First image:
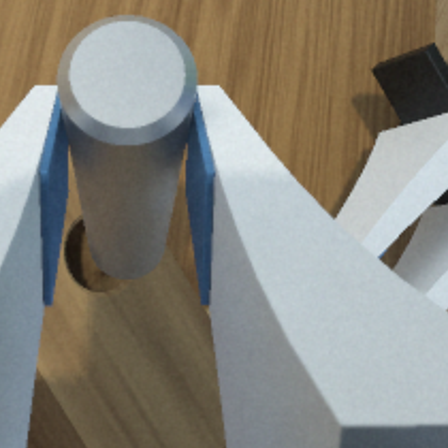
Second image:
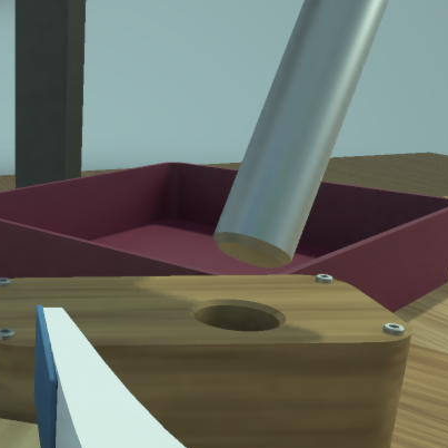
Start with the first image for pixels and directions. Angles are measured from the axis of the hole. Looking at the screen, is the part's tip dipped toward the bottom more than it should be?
Yes
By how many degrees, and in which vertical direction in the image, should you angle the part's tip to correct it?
11° up
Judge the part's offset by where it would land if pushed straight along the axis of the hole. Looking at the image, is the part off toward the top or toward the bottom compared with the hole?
It's off toward the top of the image.
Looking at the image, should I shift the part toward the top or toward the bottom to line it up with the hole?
Shift it toward the bottom of the image.
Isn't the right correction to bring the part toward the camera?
No
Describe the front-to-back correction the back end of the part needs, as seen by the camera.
Leaning away from the camera
